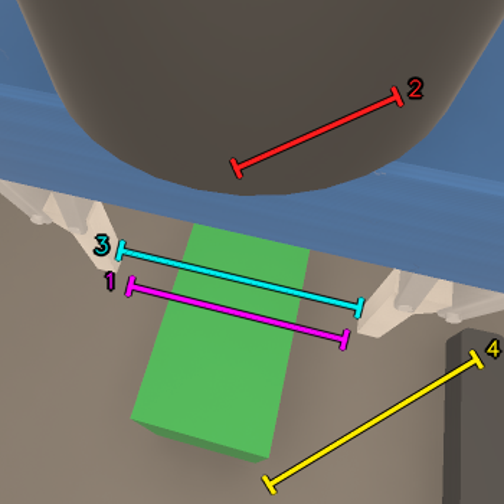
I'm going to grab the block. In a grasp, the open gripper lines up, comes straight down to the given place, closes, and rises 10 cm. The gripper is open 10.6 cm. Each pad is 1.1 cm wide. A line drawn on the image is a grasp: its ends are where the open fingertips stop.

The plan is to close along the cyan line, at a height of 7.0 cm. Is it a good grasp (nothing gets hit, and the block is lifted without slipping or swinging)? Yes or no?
Yes
